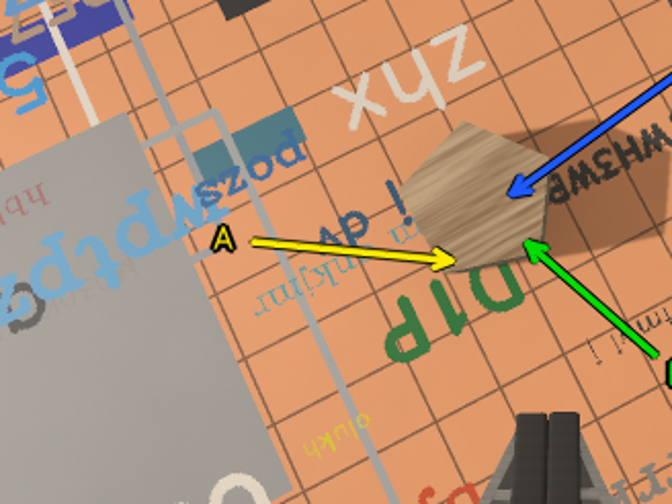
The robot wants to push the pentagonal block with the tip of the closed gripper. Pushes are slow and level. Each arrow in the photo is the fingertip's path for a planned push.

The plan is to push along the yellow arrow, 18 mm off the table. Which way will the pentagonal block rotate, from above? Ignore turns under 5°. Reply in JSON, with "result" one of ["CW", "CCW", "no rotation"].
{"result": "CCW"}
